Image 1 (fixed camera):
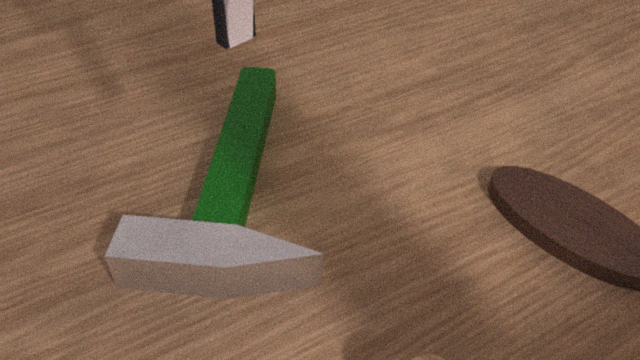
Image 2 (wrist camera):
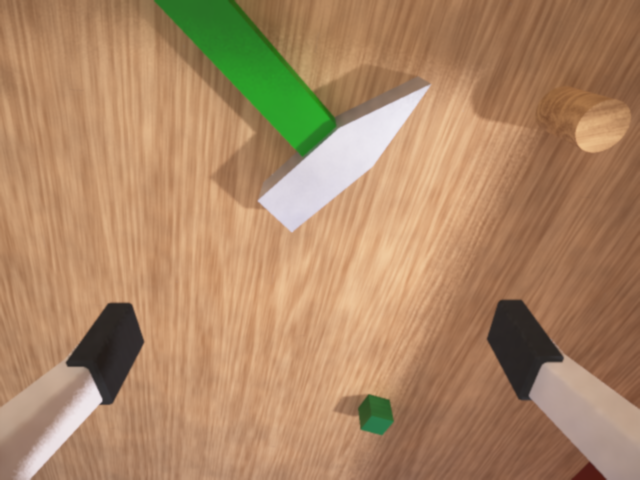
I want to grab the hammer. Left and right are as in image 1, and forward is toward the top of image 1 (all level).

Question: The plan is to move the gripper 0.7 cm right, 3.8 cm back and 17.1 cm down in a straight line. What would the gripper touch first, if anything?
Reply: The hammer
